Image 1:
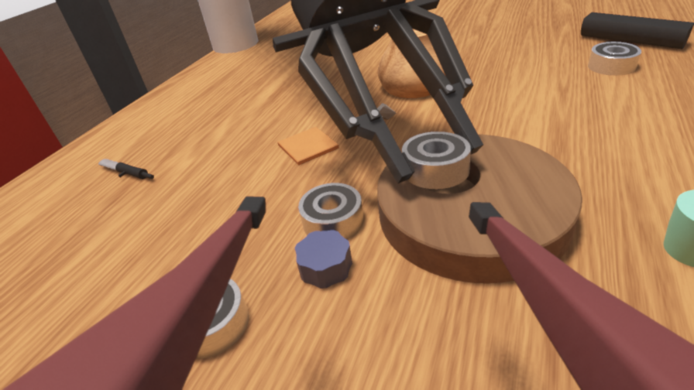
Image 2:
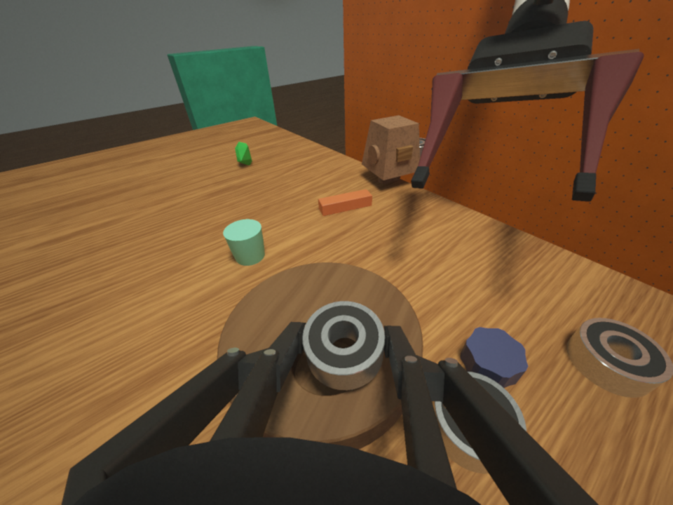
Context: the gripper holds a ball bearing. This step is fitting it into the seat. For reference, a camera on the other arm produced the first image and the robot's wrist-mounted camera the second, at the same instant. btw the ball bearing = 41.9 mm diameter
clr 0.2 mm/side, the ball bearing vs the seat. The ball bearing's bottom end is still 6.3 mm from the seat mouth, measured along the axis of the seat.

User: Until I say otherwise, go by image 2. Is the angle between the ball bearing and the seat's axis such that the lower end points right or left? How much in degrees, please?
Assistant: 1.6° right

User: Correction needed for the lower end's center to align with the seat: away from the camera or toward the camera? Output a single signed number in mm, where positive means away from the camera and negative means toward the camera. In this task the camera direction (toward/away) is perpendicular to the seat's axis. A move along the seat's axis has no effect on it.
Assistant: 1

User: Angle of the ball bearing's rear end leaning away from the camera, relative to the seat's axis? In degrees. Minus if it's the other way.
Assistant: -2.9

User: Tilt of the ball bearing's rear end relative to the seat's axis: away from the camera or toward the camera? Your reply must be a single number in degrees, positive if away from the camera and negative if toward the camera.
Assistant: -2.9

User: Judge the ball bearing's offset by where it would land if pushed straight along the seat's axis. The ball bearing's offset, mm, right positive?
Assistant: 9 mm

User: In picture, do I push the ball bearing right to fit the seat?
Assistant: No
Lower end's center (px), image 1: (435, 170)
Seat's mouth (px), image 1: (447, 173)
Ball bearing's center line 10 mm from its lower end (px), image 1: (435, 157)
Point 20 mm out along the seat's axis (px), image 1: (448, 147)
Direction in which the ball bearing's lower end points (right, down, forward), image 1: [0.12, 0.81, 0.57]
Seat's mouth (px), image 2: (328, 356)
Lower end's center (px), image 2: (344, 350)
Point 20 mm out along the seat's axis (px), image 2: (326, 336)
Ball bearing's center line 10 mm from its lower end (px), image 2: (343, 341)
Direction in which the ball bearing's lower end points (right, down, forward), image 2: [0.06, 0.73, 0.68]
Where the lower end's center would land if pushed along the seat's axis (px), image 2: (344, 356)
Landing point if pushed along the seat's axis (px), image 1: (435, 178)
